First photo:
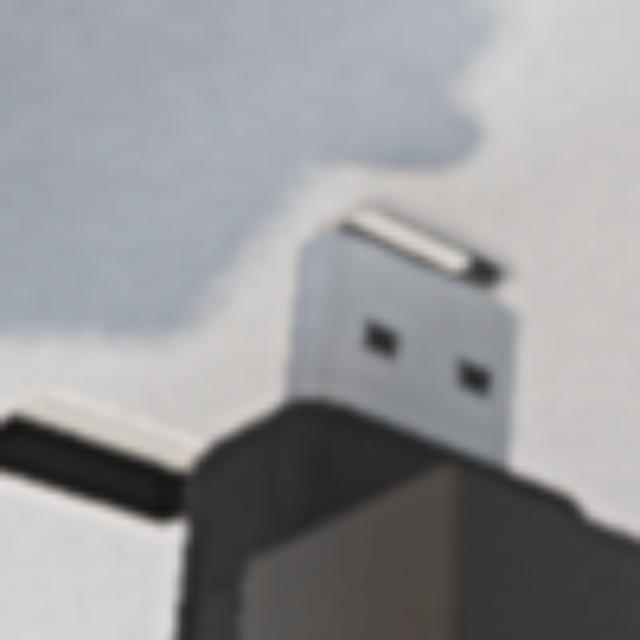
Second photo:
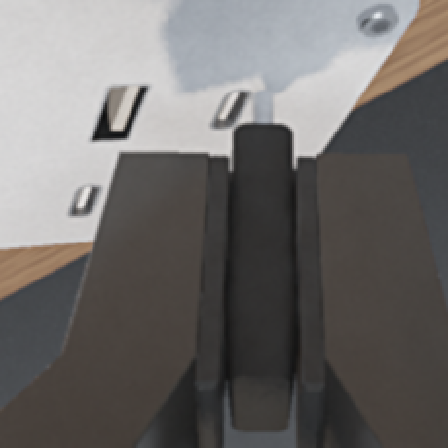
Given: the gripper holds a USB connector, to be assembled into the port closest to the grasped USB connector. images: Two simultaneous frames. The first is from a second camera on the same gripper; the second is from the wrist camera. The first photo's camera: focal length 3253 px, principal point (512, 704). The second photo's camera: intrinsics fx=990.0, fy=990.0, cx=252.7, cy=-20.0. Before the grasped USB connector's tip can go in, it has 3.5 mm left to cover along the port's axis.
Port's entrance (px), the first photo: (415, 258)
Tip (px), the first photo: (411, 278)
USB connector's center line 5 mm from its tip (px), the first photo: (400, 420)
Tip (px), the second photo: (263, 113)
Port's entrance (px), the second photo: (230, 110)
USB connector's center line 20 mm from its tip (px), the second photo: (261, 250)
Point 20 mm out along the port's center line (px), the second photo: (269, 261)
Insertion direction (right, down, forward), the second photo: [-0.23, -0.77, 0.59]
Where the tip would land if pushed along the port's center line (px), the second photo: (256, 89)
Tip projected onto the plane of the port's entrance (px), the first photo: (381, 189)
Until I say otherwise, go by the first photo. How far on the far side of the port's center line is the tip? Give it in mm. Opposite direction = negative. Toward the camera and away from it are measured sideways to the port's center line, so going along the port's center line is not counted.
-5
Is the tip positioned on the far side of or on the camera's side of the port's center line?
Camera's side
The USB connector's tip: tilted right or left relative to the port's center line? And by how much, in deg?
21° right
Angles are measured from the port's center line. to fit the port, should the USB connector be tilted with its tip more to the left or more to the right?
left
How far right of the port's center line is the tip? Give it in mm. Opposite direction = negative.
0
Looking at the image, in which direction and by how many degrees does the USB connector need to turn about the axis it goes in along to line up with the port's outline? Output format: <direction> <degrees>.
clockwise 17
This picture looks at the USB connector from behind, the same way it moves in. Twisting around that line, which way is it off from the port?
Counterclockwise.
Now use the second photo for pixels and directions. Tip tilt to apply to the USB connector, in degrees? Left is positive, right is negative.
+12°
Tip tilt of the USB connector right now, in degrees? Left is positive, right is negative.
-12°
